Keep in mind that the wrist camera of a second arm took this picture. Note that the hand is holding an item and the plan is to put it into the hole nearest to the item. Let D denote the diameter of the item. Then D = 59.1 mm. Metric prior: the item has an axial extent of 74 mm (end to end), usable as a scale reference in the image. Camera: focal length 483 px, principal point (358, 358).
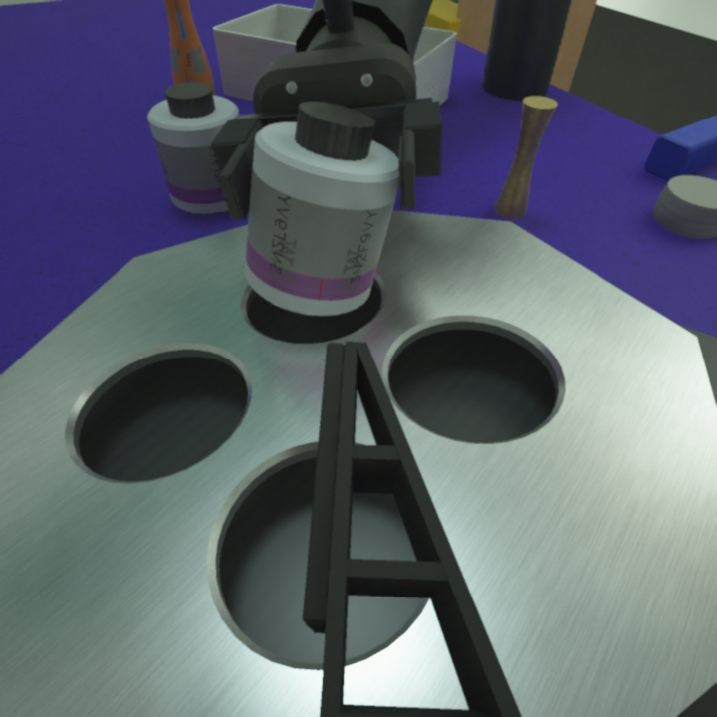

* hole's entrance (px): (313, 294)
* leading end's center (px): (308, 281)
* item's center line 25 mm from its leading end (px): (316, 232)
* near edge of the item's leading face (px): (313, 315)
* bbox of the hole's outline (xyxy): [245, 257, 382, 340]
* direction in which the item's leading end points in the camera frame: [-0.21, 0.75, 0.62]
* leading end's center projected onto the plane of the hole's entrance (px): (310, 294)

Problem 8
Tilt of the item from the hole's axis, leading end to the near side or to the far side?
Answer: near side

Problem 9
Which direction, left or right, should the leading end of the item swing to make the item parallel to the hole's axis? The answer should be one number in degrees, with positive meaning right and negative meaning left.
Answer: 16
